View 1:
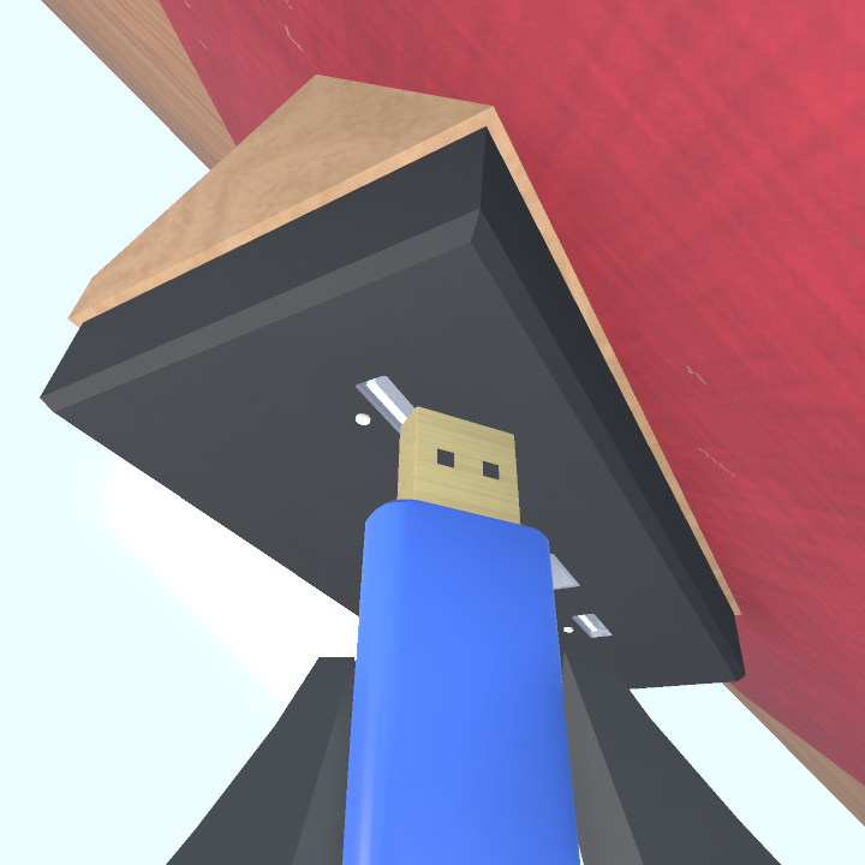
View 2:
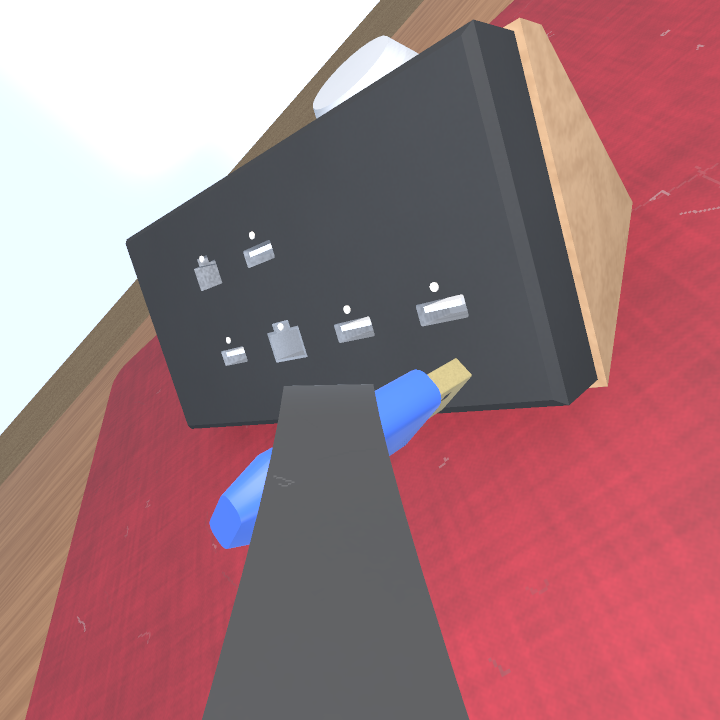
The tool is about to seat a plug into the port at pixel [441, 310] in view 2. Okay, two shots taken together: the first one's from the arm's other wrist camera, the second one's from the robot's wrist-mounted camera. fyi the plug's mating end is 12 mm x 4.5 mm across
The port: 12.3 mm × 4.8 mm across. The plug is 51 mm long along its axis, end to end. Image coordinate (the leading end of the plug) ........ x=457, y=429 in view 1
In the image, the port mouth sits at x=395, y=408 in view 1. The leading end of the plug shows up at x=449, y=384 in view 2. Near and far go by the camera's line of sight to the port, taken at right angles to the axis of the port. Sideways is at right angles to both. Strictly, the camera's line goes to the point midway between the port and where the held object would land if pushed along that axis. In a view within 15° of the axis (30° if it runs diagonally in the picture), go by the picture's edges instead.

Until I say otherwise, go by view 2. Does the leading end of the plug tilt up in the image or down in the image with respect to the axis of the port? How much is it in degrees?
up, 1°

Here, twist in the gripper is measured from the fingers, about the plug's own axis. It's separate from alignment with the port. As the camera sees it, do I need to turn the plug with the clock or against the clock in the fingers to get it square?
against

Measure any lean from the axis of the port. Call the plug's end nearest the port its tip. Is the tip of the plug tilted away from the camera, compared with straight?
No

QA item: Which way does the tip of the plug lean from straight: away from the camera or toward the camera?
The tip leans 5° toward the camera.

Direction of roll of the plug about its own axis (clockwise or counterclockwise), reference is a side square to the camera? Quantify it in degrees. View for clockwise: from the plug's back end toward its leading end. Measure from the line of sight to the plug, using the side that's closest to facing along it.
counterclockwise, 13°

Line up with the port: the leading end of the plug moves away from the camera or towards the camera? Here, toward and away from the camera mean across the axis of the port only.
away

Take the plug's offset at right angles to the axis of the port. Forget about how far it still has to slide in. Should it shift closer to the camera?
No

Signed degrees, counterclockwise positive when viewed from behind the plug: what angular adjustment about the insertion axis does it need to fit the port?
-34

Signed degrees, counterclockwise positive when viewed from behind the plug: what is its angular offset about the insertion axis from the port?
+34
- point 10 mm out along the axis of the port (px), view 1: x=385, y=470
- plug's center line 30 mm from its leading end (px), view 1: x=462, y=721
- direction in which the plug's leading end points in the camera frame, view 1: [0.01, -0.83, 0.56]
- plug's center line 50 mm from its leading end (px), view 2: x=230, y=519
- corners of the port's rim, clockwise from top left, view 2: x=415, y=305, x=463, y=293, x=469, y=317, x=421, y=326
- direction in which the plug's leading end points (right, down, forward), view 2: [0.69, -0.34, 0.64]
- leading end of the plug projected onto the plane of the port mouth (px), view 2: x=478, y=367
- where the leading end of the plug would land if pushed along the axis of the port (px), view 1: x=463, y=355

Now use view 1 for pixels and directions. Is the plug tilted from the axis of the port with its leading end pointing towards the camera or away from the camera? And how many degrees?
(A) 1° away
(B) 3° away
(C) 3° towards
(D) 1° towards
C

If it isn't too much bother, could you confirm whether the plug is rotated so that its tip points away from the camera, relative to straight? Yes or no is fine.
No

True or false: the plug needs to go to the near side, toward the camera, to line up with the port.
False

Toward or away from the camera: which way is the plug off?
Toward the camera
